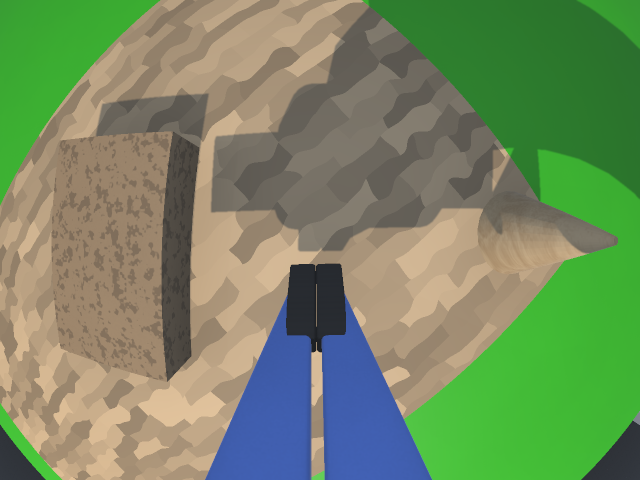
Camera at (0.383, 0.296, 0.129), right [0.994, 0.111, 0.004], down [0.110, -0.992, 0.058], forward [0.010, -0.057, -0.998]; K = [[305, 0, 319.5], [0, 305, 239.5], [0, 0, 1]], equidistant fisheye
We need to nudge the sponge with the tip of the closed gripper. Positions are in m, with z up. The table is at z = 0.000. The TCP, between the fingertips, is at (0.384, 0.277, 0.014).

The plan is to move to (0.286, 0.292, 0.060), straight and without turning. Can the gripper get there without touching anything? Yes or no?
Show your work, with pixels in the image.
Path of the gripper's tip: (316, 271) to (26, 208)
Height above the table: 0.014 m to 0.060 m
Nothing is in the way.
Answer: Yes

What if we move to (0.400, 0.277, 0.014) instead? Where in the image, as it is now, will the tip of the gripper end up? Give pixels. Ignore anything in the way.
(356, 276)
